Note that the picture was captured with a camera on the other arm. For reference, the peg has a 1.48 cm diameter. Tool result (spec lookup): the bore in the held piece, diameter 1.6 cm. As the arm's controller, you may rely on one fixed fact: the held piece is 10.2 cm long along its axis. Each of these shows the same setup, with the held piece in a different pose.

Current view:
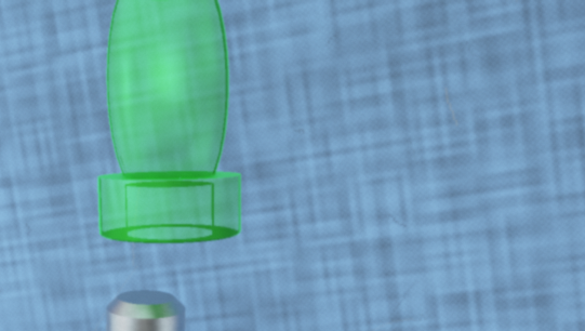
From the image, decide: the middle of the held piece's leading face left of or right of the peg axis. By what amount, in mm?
right, 4.2 mm

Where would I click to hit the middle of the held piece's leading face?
[169, 232]

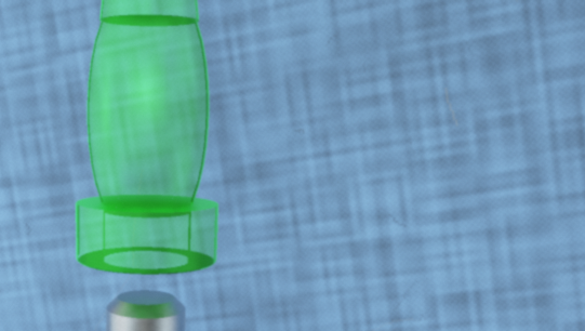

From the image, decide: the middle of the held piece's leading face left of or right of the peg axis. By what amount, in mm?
0.0 mm

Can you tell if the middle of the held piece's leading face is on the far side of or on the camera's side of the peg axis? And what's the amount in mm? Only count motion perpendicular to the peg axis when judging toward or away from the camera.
0.0 mm

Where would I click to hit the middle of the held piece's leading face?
[146, 259]

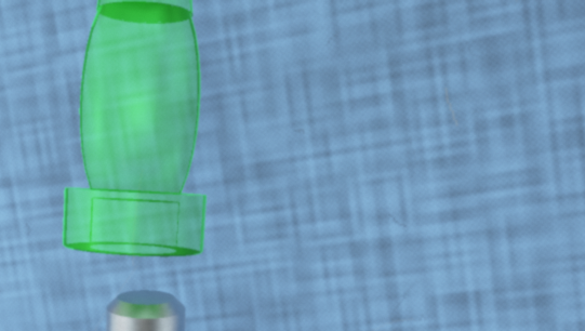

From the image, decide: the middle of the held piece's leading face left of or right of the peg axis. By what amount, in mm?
left, 2.5 mm

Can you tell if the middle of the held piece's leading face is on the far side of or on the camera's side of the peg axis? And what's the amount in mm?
0.0 mm

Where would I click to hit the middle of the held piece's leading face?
[133, 248]

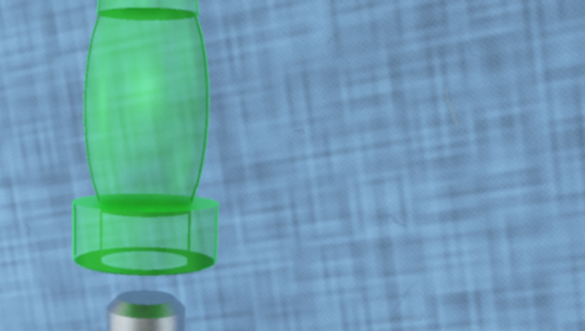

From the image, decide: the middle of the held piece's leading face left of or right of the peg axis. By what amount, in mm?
left, 0.3 mm

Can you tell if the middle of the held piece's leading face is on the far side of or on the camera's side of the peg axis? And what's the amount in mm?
camera's side, 3.5 mm

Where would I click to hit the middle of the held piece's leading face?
[144, 259]

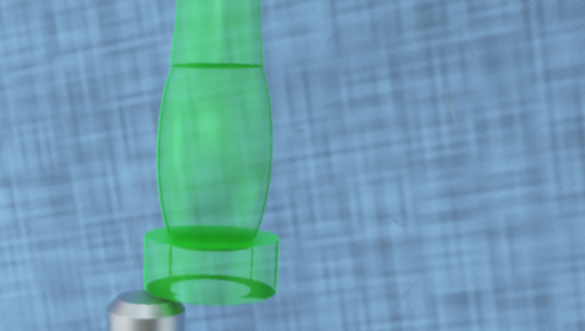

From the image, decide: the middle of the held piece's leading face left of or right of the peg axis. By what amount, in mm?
right, 12.1 mm

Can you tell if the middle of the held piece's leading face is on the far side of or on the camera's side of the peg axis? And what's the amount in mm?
far side, 7.1 mm

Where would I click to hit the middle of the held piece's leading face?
[209, 288]

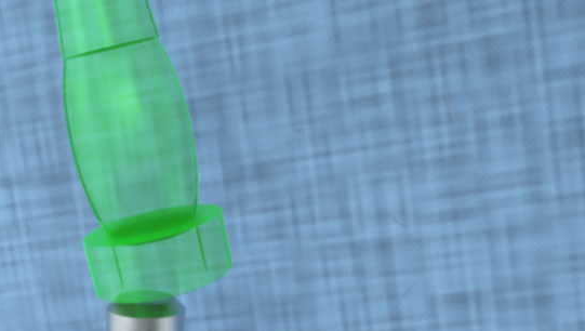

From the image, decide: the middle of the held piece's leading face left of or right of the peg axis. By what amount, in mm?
right, 3.4 mm

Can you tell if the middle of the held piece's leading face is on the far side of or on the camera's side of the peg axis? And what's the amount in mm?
far side, 0.1 mm

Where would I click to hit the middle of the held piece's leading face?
[164, 278]

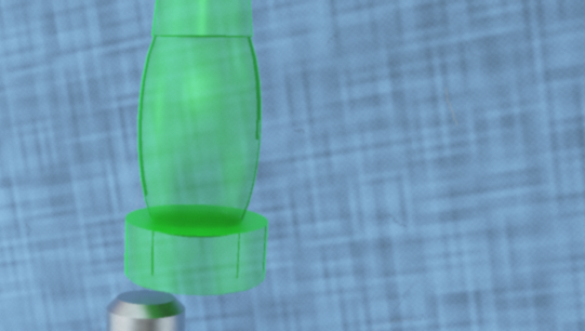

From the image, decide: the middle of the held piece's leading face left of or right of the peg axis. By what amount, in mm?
right, 8.9 mm

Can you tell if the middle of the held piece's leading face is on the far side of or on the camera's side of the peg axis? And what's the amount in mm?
far side, 0.4 mm

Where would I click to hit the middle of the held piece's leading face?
[194, 273]

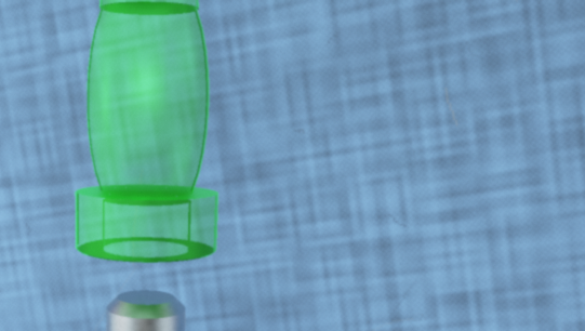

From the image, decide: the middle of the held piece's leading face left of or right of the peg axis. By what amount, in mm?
left, 0.1 mm

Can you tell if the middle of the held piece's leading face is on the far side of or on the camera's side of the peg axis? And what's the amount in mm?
0.0 mm

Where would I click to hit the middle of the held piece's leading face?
[146, 248]
